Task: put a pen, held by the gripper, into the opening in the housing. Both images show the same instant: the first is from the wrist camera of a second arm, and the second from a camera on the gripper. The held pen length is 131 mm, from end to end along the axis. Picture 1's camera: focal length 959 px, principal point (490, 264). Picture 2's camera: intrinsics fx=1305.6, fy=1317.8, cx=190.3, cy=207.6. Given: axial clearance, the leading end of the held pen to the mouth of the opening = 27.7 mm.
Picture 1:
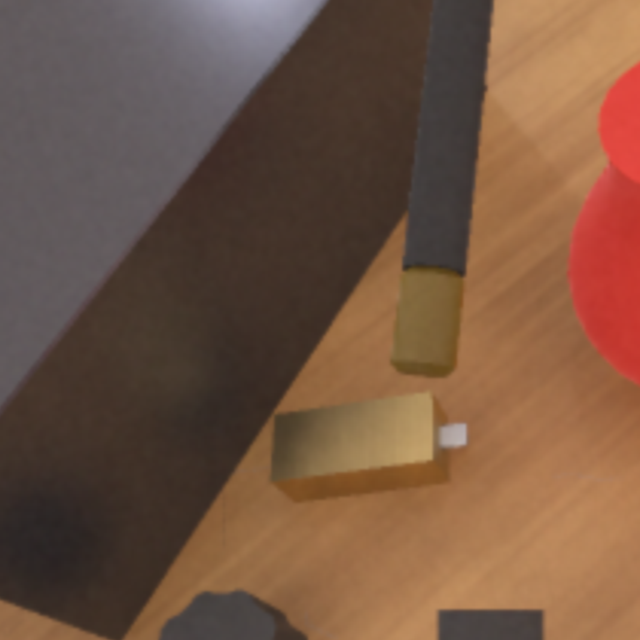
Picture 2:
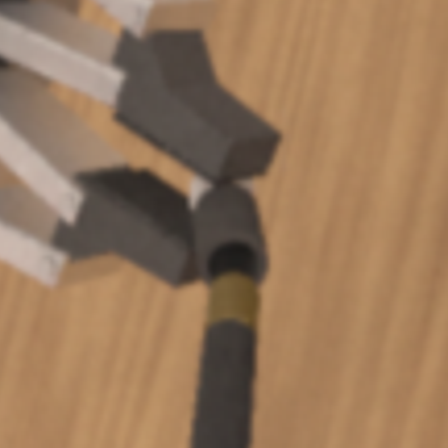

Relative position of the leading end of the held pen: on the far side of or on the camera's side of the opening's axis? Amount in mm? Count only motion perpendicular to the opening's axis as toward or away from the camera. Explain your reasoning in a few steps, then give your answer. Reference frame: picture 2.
Picture 2: leading end at (234, 293), opening at (234, 265)
Picture 1: leading end at (422, 374), opening at (490, 610)
Let g be the gap along the axis, d the offset away from picture 2's camera, and s the offset to the right in picture 2
s ≈ -0.6 mm
In picture 2 it looks 4.4 mm out along the axis: 0.47 g + 0.88 d = 4.4
In picture 1 it looks 27.6 mm out along the axis: 1.0 g + 0.01 d + 0.02 s = 27.6
Solving: g = 27.7 mm, d = -9.8 mm
=> Camera's side, 9.8 mm

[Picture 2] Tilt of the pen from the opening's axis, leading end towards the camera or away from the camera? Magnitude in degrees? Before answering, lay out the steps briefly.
Leading end at (234, 293)
30 mm back along its center line: (223, 414)
If it were straight, that would be at (251, 403)
The difference has a component of 7.0 px away from the camera
At about 6.26 px/mm, that's 7.0 / 6.26 = 1.1 mm
Its back end leans asin(1.1 / 30) = 2° that way, so its leading end points towards the camera
=> Towards, 2°

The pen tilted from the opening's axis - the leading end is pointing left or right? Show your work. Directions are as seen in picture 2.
Leading end at (234, 293)
30 mm back along its center line: (223, 414)
If it were straight, that would be at (251, 403)
The difference has a component of 29.6 px left
At about 7.43 px/mm, that's 29.6 / 7.43 = 4.0 mm
Its back end leans asin(4.0 / 30) = 8° that way, so its leading end points right
=> Right
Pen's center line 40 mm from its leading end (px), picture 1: (455, 76)
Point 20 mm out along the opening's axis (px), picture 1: (490, 442)
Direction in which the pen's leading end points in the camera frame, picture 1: [-0.09, 0.97, -0.22]
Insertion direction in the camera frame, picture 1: [0.00, 0.95, -0.32]
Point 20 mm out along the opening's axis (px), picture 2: (243, 322)
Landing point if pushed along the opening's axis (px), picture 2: (222, 215)
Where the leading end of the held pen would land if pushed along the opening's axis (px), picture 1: (416, 610)

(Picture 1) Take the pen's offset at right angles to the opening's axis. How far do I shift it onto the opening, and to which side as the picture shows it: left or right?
8.7 mm to the right
